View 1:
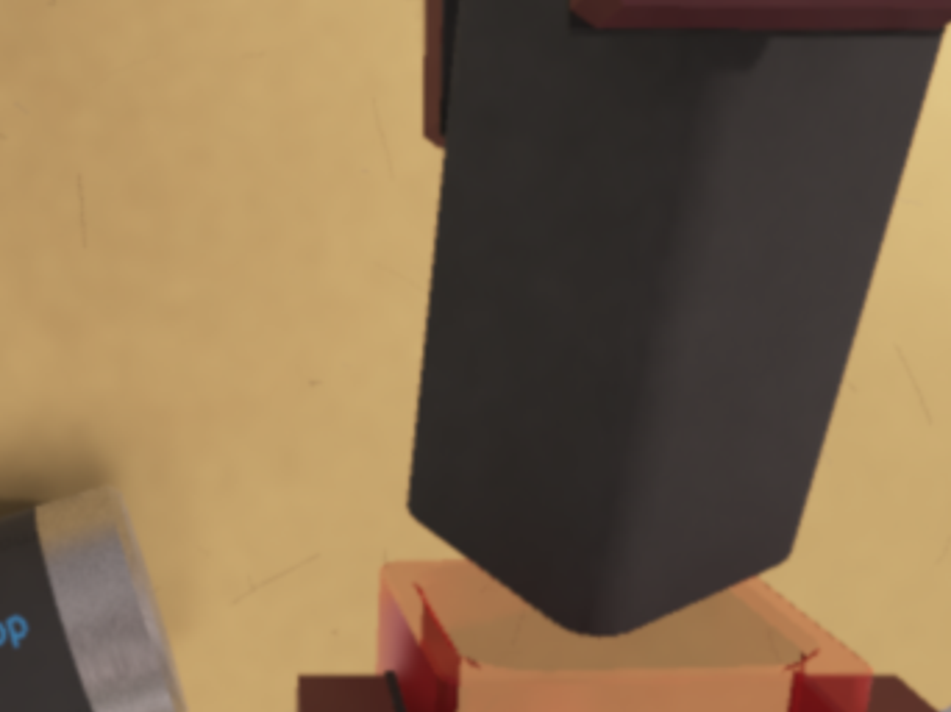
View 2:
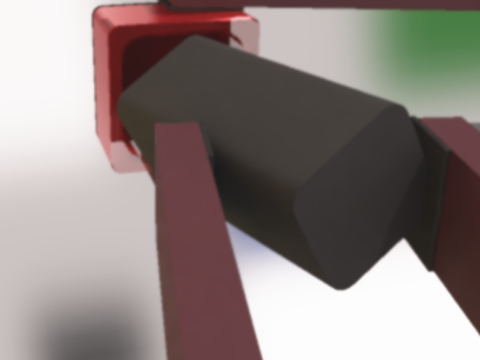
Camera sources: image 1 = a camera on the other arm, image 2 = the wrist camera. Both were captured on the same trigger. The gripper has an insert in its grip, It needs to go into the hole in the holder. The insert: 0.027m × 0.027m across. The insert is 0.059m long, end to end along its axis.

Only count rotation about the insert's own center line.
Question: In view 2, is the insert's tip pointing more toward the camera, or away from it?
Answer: away

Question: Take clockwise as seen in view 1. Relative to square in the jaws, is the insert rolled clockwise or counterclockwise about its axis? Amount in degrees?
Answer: counterclockwise, 30°

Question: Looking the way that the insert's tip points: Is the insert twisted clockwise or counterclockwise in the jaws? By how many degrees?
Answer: counterclockwise, 30°

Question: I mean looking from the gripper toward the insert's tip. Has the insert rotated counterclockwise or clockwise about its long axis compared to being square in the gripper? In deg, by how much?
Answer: counterclockwise, 30°

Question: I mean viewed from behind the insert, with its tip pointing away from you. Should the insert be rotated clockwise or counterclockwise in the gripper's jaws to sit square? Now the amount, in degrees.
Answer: clockwise, 30°
